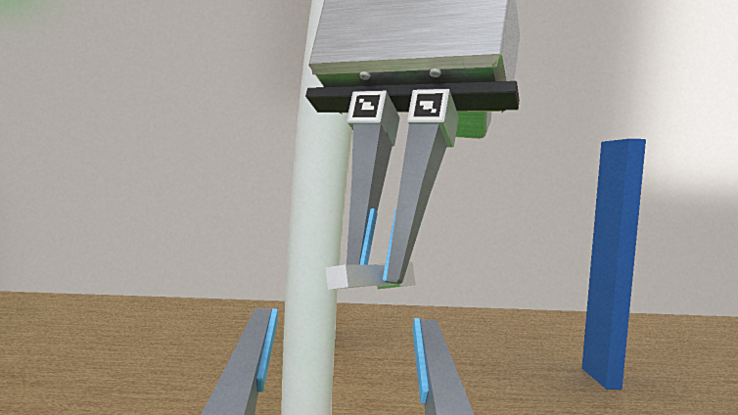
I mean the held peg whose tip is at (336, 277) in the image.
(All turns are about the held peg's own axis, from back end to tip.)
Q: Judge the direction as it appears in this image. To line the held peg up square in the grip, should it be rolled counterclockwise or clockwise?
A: clockwise
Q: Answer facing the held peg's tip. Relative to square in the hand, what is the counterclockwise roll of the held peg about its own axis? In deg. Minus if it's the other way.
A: +13
